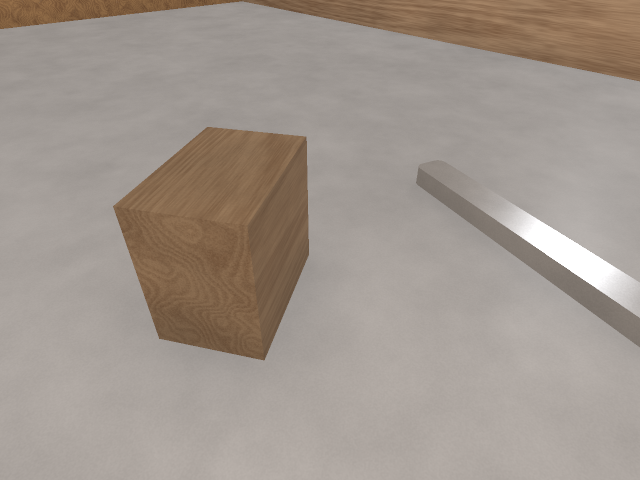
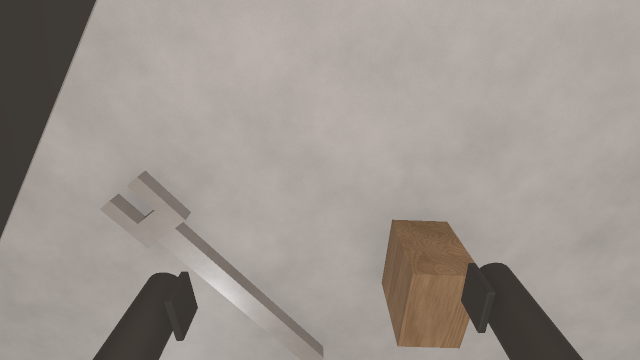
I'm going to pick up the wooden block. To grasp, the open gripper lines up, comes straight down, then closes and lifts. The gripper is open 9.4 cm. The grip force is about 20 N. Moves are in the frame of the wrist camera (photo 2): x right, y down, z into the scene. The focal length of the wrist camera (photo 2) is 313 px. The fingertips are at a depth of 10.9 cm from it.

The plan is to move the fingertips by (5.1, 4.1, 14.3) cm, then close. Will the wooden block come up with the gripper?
No

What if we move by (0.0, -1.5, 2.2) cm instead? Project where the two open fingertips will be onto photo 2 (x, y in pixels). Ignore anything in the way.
(215, 234) and (439, 227)

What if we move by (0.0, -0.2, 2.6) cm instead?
(219, 263) and (437, 256)
